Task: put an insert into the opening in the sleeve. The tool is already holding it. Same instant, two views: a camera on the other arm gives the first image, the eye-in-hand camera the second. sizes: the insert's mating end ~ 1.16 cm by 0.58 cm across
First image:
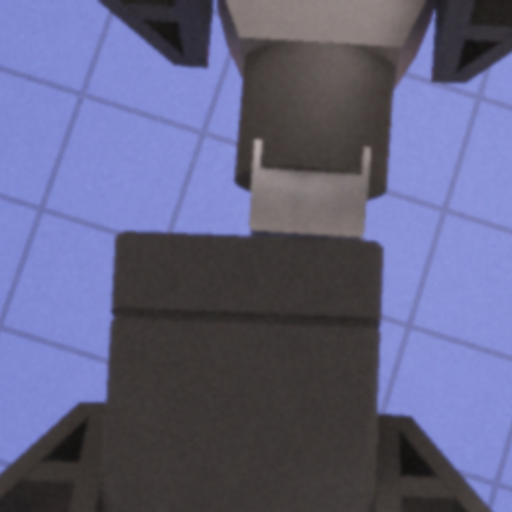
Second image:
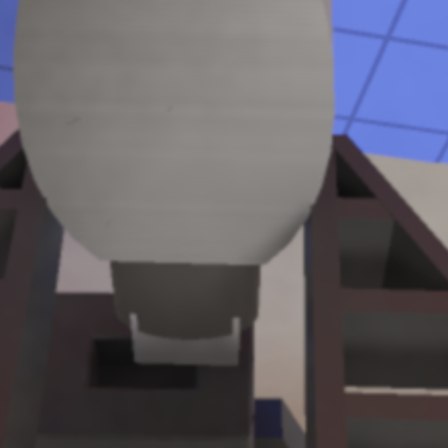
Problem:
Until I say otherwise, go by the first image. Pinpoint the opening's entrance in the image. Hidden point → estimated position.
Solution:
(252, 269)
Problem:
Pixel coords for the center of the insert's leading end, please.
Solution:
(305, 245)
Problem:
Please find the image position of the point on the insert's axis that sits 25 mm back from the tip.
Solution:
(322, 18)
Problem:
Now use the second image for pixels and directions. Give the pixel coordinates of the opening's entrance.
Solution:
(143, 362)
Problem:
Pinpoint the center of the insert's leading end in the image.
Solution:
(187, 344)
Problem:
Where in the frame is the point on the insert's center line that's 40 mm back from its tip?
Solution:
(179, 84)
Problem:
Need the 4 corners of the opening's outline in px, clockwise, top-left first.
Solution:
(93, 337), (197, 338), (195, 387), (88, 386)
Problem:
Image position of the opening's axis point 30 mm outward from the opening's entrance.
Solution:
(117, 205)
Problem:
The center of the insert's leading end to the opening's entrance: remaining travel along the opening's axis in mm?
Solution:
3.0 mm
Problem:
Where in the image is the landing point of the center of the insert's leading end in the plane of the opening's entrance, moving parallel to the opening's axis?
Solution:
(189, 357)
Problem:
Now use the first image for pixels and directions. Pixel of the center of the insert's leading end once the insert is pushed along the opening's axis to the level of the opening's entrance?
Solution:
(304, 274)
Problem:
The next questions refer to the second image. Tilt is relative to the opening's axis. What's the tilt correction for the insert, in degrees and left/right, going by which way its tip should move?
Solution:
2° right
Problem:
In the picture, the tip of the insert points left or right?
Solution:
left
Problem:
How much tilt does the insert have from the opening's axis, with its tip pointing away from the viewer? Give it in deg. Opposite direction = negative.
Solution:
-4
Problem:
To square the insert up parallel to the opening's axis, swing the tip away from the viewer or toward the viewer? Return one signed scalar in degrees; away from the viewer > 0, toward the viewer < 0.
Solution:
4
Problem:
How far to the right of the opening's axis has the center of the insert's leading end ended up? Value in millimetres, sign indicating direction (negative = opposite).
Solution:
5.3
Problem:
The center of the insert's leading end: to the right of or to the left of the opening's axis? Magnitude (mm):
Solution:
right, 5.3 mm
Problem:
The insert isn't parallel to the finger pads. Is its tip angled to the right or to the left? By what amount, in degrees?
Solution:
0°
